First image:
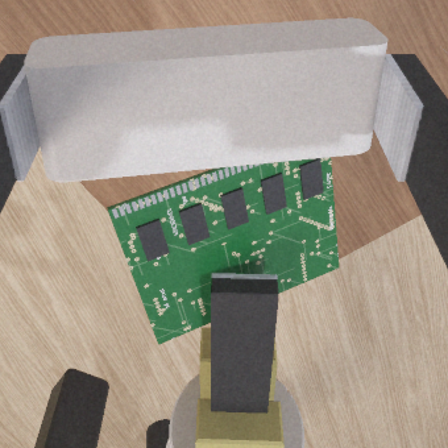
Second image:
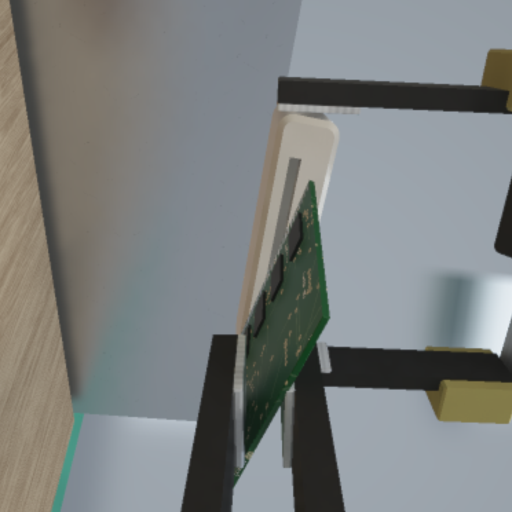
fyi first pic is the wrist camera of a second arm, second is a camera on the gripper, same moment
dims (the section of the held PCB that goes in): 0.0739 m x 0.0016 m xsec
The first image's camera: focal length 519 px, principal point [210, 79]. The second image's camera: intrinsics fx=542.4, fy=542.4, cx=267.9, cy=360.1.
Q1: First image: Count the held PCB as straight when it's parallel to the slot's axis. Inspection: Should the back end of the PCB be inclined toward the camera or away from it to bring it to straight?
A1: The back end should be inclined 3.1° toward the camera.

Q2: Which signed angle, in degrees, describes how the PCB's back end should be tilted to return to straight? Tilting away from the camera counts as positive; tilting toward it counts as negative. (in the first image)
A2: -3.1°

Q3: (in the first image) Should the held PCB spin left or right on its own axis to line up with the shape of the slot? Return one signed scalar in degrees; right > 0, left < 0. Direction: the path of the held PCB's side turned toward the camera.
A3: -10.3

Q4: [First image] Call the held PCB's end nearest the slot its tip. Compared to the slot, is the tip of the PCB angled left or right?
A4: Left.

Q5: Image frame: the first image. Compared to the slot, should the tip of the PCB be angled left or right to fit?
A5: Right.

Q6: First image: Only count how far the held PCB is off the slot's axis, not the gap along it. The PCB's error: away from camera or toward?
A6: Away from the camera.

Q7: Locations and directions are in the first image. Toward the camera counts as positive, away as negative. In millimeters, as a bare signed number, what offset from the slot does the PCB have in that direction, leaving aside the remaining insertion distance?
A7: -3

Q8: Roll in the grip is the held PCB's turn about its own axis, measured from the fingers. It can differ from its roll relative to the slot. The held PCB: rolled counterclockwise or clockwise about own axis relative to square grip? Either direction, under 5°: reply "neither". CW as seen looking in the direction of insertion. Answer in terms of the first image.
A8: clockwise

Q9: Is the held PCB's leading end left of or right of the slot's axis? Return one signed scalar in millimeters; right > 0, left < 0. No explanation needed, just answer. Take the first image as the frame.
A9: 0

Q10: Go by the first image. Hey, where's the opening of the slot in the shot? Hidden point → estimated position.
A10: [222, 145]

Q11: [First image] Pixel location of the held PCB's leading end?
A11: [222, 166]

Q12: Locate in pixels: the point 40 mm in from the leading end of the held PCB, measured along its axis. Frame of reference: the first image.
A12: [240, 253]

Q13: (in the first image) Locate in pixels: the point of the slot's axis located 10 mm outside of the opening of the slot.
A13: [222, 172]

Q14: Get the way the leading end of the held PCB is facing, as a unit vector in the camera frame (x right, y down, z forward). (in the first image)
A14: [-0.17, -0.85, -0.50]

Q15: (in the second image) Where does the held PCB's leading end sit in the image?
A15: [266, 282]

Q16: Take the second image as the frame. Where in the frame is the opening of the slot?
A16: [272, 271]

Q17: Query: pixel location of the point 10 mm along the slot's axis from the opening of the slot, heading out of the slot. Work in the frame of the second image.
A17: [273, 282]

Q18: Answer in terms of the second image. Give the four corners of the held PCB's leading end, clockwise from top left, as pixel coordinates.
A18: [307, 184], [312, 186], [234, 359], [230, 357]

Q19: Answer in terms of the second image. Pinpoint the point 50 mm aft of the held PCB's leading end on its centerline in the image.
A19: [262, 385]

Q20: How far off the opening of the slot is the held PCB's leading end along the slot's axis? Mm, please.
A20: 10 mm

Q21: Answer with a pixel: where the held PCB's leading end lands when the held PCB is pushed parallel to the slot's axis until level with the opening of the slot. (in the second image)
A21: [265, 271]

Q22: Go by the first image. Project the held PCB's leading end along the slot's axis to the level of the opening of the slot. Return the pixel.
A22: [222, 140]

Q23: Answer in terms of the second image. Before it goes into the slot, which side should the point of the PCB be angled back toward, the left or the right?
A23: It should be angled back toward the left.
